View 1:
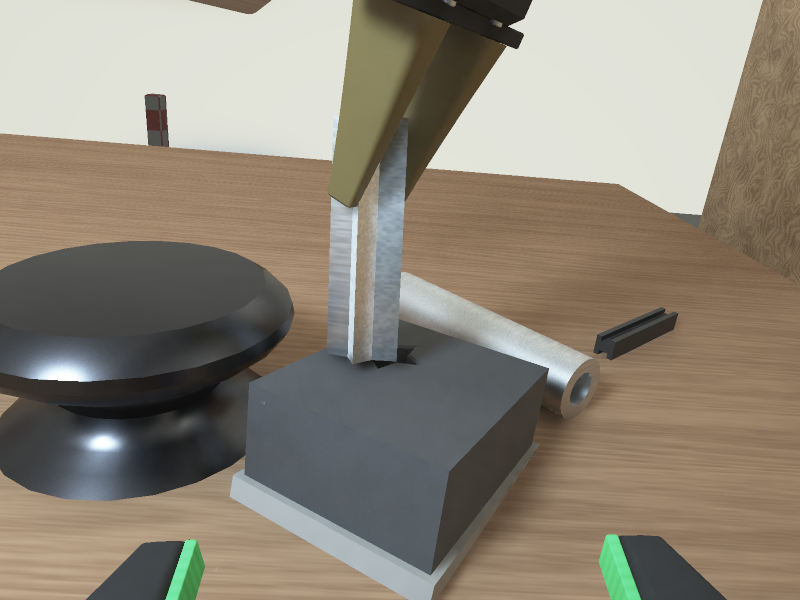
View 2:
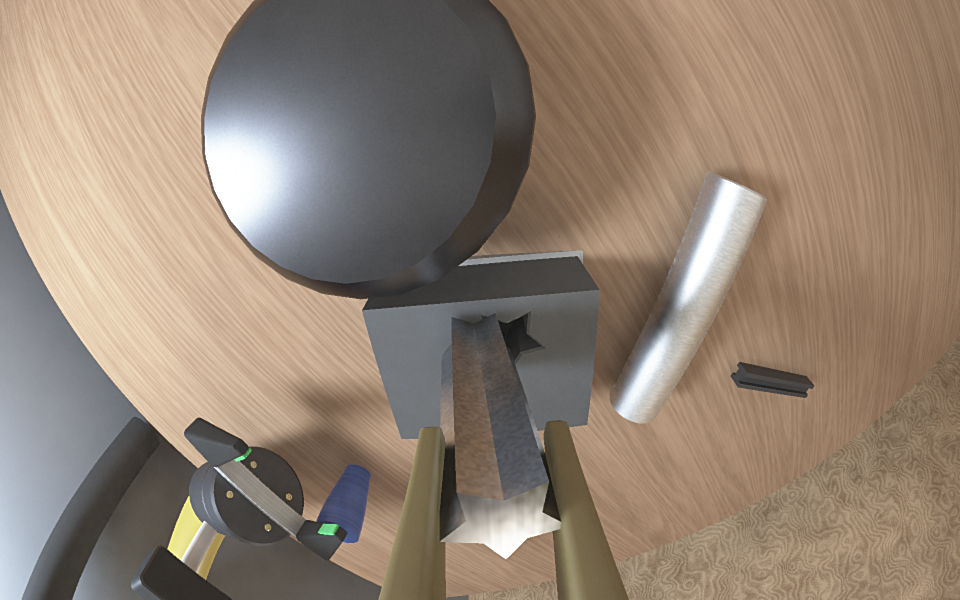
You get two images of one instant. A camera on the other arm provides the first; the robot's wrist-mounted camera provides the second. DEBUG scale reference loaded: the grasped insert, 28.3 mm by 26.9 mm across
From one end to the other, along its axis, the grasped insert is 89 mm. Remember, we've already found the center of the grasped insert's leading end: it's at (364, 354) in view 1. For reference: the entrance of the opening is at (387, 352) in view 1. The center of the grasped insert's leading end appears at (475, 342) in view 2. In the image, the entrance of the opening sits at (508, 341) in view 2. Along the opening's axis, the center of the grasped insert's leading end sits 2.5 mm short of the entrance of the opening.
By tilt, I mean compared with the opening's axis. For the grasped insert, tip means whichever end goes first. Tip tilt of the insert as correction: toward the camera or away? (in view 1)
As correction, the tip should be tilted 8.2° away from the camera.

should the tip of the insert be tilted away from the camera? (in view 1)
yes

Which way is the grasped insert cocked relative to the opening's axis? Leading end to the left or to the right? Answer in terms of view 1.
right

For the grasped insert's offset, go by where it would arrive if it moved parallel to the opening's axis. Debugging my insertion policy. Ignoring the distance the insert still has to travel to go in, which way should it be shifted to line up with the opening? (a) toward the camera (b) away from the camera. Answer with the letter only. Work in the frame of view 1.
b

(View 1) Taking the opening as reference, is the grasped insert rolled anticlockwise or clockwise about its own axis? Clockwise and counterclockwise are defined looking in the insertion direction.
clockwise

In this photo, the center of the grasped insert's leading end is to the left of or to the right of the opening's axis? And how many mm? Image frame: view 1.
left, 9 mm

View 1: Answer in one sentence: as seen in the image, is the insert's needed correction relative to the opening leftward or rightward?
Its needed correction is rightward.
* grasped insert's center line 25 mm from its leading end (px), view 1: (367, 291)
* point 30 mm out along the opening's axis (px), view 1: (396, 283)
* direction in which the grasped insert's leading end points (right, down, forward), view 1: [-0.05, 0.98, 0.17]
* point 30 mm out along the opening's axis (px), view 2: (514, 389)
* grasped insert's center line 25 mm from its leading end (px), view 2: (480, 373)
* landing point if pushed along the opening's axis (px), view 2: (475, 338)
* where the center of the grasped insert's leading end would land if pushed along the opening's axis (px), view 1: (364, 360)

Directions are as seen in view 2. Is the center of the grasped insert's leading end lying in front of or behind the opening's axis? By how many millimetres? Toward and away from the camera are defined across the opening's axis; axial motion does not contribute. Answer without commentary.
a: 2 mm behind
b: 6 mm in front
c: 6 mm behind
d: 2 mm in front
d
